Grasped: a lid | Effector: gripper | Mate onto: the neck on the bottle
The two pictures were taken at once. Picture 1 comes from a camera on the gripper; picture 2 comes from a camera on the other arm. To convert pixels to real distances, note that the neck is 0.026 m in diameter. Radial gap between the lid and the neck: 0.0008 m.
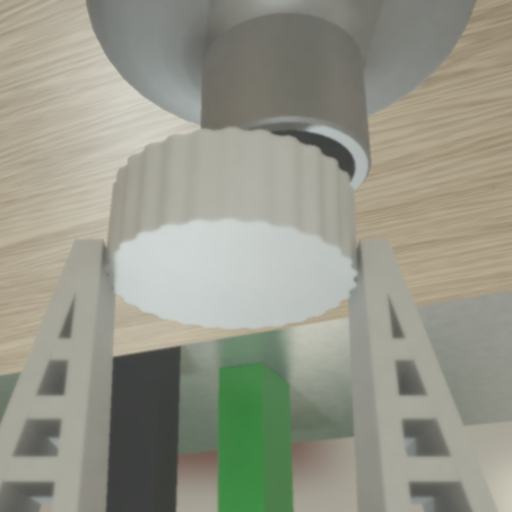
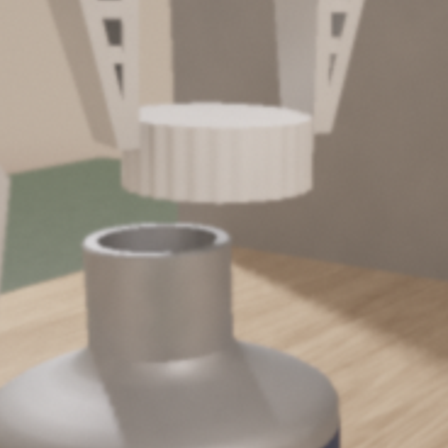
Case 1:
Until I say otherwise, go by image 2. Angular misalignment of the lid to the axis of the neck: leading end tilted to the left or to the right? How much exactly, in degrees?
1.6° left
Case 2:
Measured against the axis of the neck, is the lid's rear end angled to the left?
no
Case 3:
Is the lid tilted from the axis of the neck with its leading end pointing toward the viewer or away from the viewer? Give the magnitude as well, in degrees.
0.4° toward
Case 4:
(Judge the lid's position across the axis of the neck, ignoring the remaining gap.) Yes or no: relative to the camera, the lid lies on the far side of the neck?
No
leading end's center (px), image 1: (233, 202)
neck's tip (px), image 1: (285, 173)
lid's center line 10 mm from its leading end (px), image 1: (231, 268)
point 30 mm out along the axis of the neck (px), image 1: (290, 359)
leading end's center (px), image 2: (217, 184)
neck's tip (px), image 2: (157, 238)
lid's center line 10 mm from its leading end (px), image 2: (217, 127)
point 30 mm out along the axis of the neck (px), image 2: (150, 68)
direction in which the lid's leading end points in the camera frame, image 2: [-0.04, 0.97, 0.23]
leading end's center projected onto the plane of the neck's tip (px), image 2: (219, 243)
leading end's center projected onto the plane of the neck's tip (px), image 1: (233, 137)
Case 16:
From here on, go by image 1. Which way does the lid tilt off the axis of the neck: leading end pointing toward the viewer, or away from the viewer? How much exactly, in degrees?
0.4° away
